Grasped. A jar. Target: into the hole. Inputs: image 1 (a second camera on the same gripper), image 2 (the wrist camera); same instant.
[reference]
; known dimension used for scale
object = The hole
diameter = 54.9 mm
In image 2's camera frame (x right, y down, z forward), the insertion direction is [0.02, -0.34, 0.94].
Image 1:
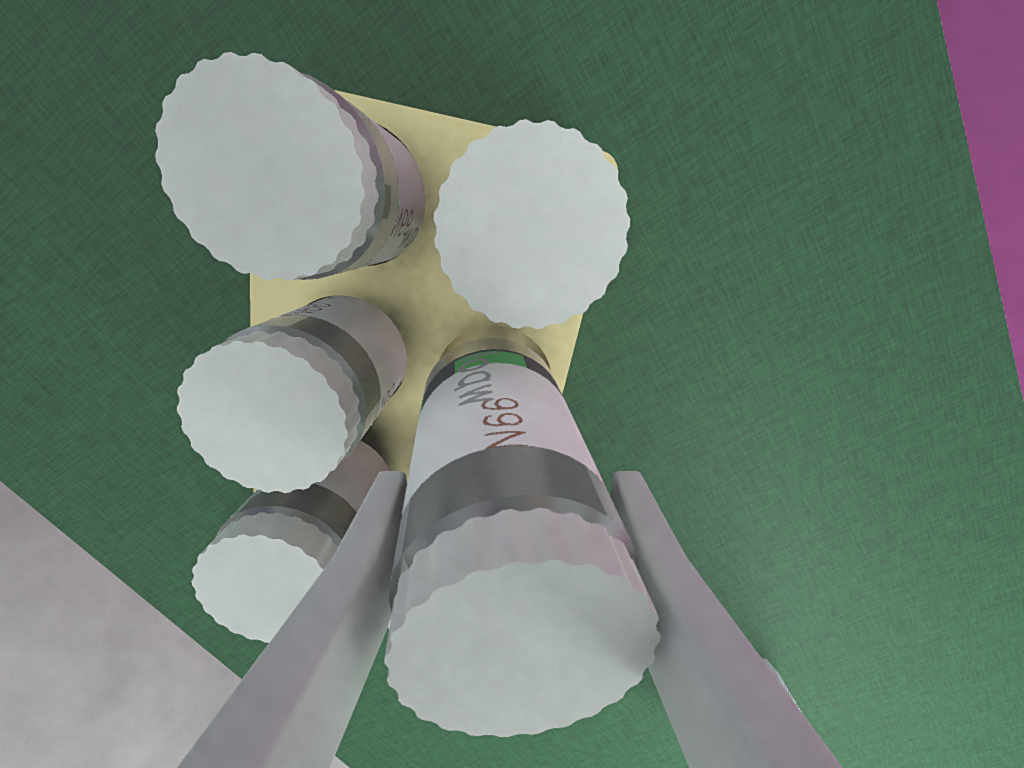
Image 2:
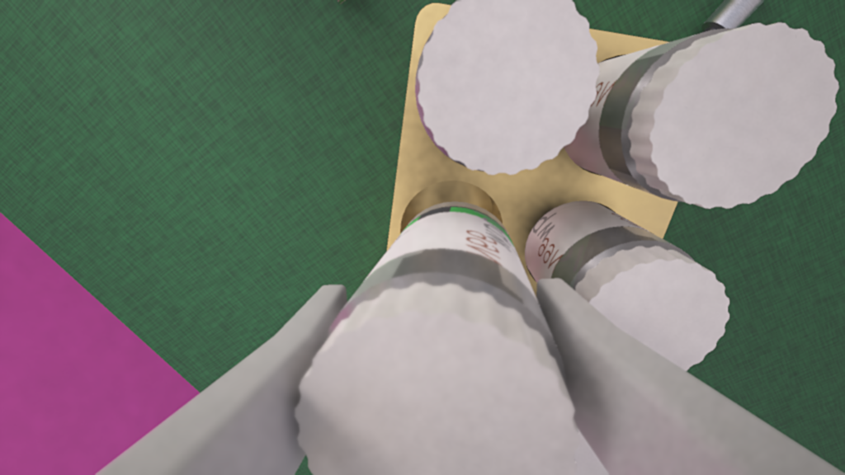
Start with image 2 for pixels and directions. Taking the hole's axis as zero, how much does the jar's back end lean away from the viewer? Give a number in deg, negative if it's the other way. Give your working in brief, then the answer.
Leading end at (455, 257)
50 mm back along its center line: (448, 305)
If it were straight, that would be at (464, 317)
The difference has a component of 13.5 px toward the viewer
At about 2.65 px/mm, that's 13.5 / 2.65 = 5.1 mm
Its back end leans asin(5.1 / 50) = 6° that way, so its leading end points away from the viewer
So: -6
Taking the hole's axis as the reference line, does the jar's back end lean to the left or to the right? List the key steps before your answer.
Leading end at (455, 257)
50 mm back along its center line: (448, 305)
If it were straight, that would be at (464, 317)
The difference has a component of 13.6 px to the left
At about 3.05 px/mm, that's 13.6 / 3.05 = 4.5 mm
Its back end leans asin(4.5 / 50) = 5° that way, so its leading end points to the right
So: Left
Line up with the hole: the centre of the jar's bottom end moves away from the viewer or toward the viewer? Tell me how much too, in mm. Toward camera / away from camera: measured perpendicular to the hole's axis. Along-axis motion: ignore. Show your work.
Image 2: leading end at (455, 257), hole at (451, 231)
Image 1: leading end at (490, 399), hole at (493, 382)
Let g be the gap along the axis, d the offset away from image 2's camera, and s the offset to the right in image 2
s ≈ -0.3 mm
In image 2 it looks 12.4 mm out along the axis: 0.32 g + 0.95 d = 12.4
In image 1 it looks 6.6 mm out along the axis: 0.34 g - 0.91 d + 0.22 s = 6.6
Solving: g = 28.7 mm, d = 3.4 mm
So: Toward, 3.4 mm
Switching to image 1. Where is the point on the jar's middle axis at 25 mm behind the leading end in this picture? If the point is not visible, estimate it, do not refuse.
(495, 431)
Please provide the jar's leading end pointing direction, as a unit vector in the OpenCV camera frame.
[-0.10, -0.43, 0.90]
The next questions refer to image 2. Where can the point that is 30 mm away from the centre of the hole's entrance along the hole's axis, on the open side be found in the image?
(454, 252)
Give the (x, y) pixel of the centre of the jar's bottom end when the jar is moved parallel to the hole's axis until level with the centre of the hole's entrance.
(451, 237)
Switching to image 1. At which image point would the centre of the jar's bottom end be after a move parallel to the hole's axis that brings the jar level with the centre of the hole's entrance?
(493, 376)
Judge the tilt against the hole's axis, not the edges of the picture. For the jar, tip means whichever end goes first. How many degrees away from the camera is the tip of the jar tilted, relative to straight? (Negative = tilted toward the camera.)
-4°
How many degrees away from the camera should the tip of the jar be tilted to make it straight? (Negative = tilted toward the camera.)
4°
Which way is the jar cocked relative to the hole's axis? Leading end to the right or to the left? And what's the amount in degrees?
Left, 6°
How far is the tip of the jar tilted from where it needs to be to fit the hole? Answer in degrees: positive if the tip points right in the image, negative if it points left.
-6°
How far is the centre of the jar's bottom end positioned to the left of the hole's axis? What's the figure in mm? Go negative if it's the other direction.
0.5
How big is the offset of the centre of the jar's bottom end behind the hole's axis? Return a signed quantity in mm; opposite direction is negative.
-3.4
